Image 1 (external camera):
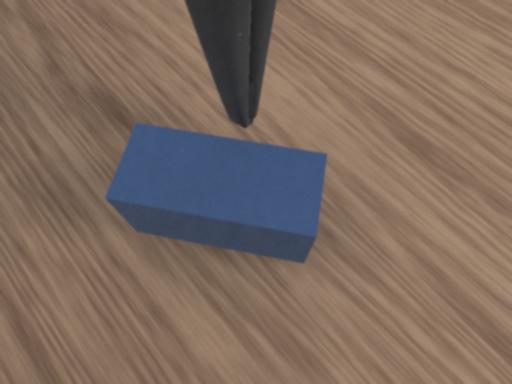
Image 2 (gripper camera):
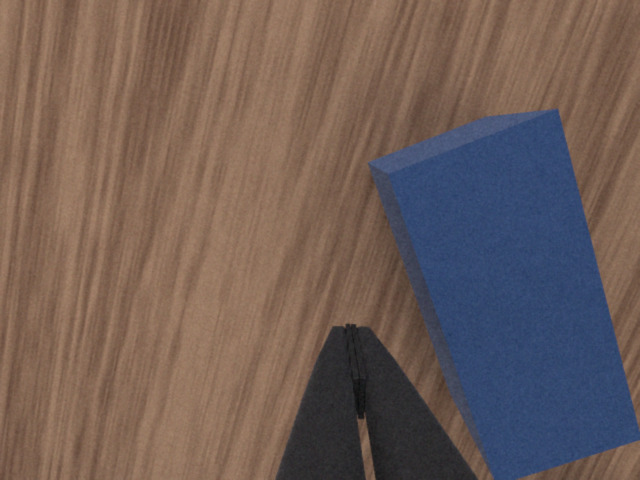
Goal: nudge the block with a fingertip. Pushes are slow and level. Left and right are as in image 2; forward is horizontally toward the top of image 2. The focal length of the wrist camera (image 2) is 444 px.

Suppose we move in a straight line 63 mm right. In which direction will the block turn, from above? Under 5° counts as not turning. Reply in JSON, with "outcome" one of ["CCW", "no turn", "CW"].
{"outcome": "CCW"}

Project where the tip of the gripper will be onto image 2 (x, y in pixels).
[570, 339]

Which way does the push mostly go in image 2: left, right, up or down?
right

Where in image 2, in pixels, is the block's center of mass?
[490, 286]

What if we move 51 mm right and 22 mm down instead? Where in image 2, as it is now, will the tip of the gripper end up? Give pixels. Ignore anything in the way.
[499, 310]
